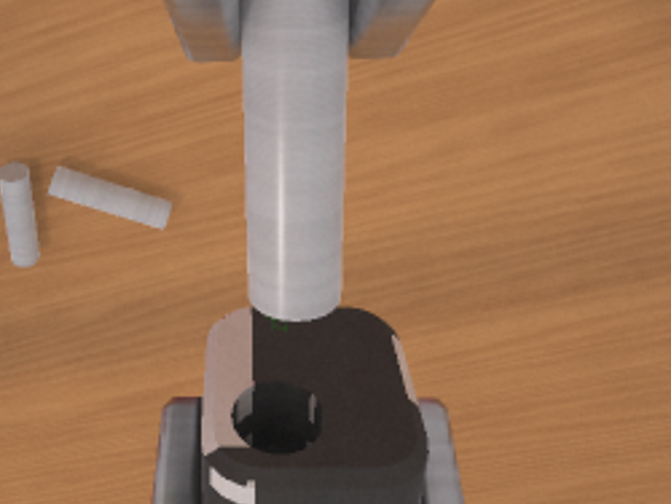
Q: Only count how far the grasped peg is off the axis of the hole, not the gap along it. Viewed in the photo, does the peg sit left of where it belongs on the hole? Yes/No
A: No
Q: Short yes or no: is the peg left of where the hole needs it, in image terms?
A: No
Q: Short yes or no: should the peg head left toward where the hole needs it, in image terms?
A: Yes
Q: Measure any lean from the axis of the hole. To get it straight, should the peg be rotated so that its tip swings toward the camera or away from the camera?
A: Away from the camera
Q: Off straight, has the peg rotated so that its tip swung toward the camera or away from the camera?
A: Toward the camera
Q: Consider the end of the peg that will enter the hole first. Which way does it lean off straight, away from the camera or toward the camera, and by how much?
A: Toward the camera, 4°
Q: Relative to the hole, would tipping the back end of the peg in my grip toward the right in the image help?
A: Yes
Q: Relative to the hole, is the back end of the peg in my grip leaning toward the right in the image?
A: No
